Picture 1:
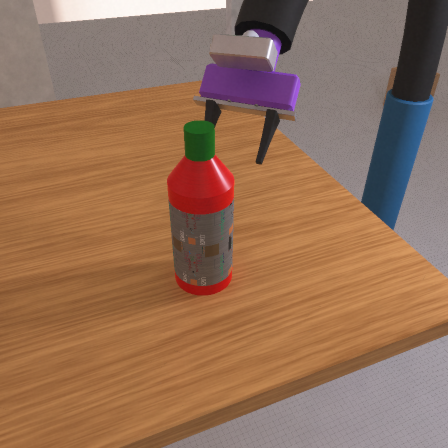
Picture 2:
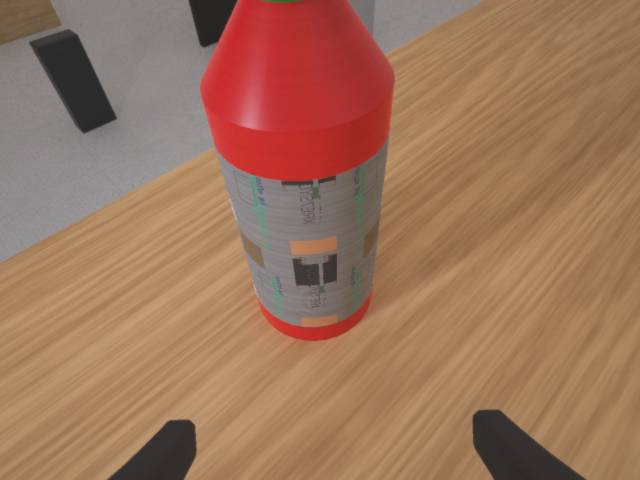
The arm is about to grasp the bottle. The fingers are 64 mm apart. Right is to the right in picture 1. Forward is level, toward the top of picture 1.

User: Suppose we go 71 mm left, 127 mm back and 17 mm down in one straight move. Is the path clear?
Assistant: No.
